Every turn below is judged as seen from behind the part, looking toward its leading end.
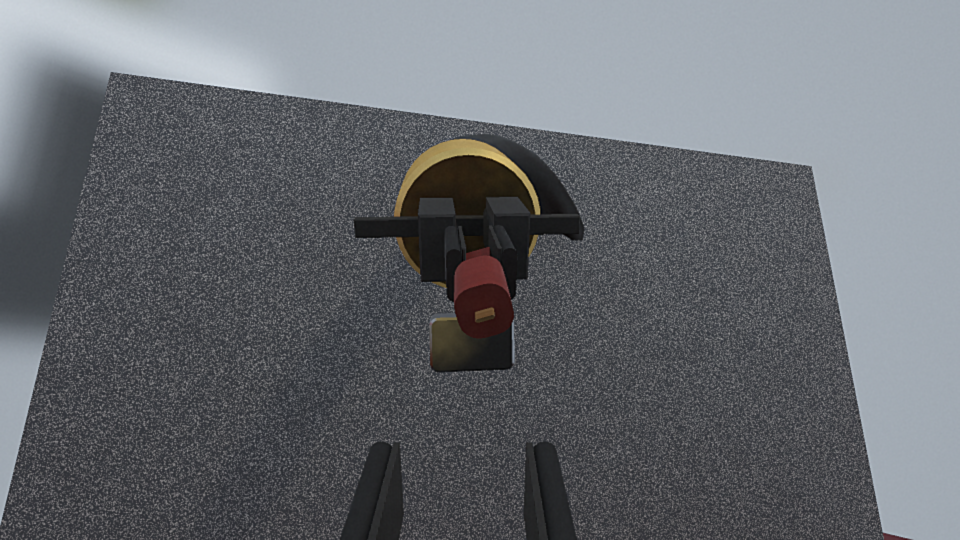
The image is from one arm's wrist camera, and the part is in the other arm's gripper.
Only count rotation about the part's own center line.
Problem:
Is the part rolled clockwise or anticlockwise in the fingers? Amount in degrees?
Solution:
clockwise, 16 degrees
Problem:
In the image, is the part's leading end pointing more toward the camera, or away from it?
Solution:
toward
